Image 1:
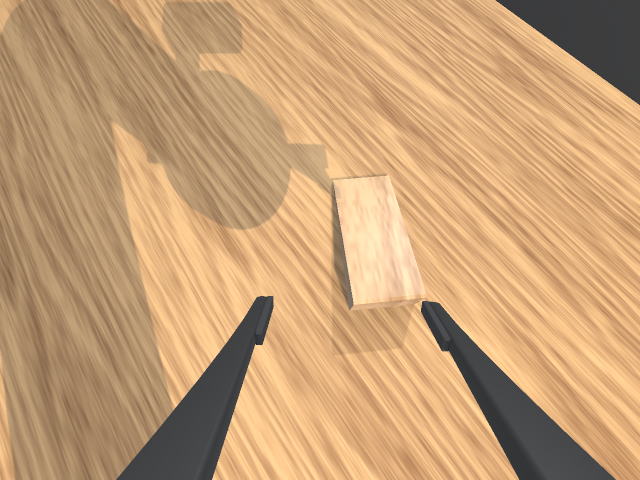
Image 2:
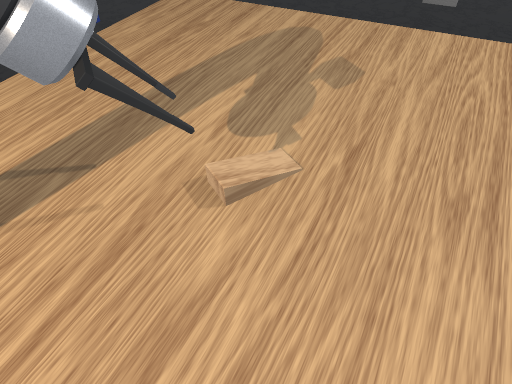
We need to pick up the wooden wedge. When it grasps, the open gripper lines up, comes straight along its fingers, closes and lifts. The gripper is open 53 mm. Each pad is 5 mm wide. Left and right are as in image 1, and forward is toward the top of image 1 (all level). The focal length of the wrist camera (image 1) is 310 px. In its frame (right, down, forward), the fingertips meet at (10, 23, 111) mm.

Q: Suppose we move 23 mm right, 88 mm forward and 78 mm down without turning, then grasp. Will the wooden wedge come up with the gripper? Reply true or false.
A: true

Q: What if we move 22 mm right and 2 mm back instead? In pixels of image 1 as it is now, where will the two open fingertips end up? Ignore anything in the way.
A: (336, 307) and (484, 312)

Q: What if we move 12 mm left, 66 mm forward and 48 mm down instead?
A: (269, 201) and (361, 203)
